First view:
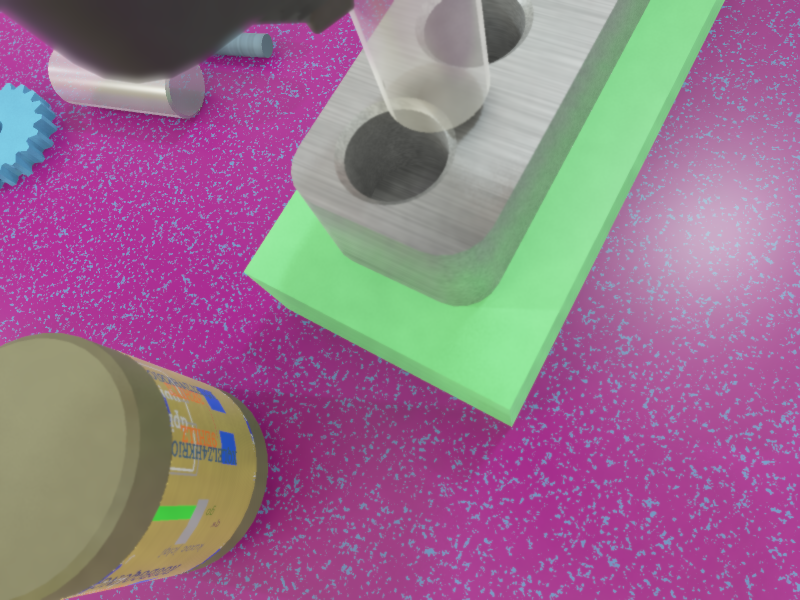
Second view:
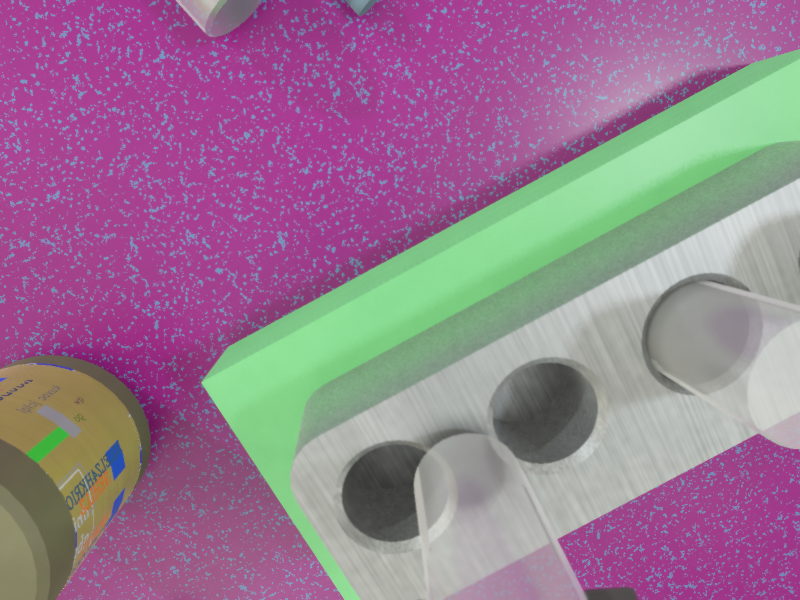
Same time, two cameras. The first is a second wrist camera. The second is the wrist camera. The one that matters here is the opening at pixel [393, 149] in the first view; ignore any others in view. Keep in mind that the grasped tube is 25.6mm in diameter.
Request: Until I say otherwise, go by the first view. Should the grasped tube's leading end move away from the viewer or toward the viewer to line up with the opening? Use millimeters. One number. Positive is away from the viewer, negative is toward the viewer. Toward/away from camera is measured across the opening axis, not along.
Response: -10.9

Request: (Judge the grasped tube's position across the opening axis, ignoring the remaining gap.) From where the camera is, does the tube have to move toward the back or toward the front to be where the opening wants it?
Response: front

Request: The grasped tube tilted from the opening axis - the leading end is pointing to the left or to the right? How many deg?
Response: Right, 2 degrees

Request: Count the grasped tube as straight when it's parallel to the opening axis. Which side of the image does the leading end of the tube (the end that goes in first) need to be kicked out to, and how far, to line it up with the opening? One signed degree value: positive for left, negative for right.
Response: 2°

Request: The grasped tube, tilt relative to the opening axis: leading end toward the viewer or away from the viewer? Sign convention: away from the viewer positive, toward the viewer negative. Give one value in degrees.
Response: 1

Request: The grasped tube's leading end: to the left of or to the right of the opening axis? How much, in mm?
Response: Right, 13.9 mm

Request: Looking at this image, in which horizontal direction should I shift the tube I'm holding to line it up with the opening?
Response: To the left.
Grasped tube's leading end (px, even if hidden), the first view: (437, 88)
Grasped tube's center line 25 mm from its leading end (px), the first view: (416, 8)
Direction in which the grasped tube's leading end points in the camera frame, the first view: [0.22, 0.30, 0.93]
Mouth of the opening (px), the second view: (396, 498)
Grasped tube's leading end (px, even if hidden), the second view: (467, 481)
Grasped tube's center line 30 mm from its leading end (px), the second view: (493, 565)
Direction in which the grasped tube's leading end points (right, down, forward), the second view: [-0.05, -0.21, 0.98]
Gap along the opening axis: 3.2 mm
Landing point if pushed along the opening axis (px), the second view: (464, 474)
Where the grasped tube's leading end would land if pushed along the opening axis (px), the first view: (438, 97)

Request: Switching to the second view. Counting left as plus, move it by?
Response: 17.6 mm
